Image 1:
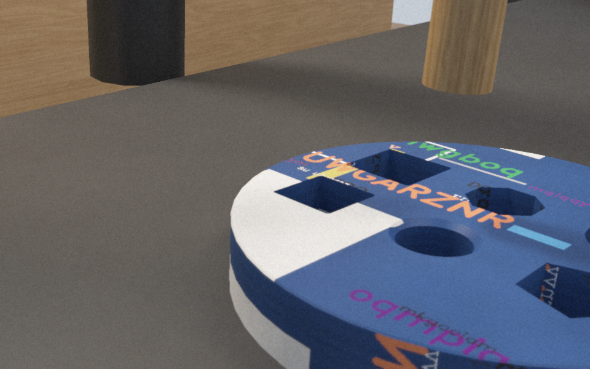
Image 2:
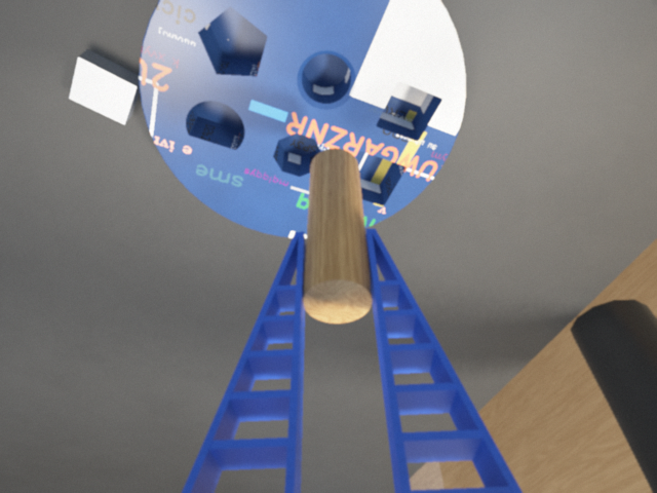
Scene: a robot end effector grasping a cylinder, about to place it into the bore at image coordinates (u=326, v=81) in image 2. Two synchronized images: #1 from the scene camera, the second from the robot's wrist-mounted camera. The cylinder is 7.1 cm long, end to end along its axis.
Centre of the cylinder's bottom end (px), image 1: (456,86)
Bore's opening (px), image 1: (434,235)
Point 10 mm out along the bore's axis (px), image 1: (439,203)
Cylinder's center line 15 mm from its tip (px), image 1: (464,34)
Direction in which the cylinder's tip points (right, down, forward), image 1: [-0.07, 0.93, 0.36]
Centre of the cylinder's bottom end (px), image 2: (334,169)
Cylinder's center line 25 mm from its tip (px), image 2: (335,206)
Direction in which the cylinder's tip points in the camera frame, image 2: [0.00, -0.69, 0.72]
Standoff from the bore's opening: 3.89 cm
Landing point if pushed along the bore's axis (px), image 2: (332,126)
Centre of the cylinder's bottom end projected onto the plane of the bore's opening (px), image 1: (440,208)
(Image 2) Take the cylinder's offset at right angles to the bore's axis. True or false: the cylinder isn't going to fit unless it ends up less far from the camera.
True
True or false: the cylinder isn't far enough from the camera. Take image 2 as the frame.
False
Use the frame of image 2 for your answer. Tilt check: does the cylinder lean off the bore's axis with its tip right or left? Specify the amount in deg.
1 deg right
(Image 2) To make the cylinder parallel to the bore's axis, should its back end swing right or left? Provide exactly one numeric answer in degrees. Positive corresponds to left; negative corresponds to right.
-1
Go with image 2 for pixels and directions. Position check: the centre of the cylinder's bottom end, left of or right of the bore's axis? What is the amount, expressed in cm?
0.16 cm right
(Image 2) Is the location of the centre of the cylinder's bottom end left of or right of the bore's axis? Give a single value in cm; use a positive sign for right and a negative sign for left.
0.16
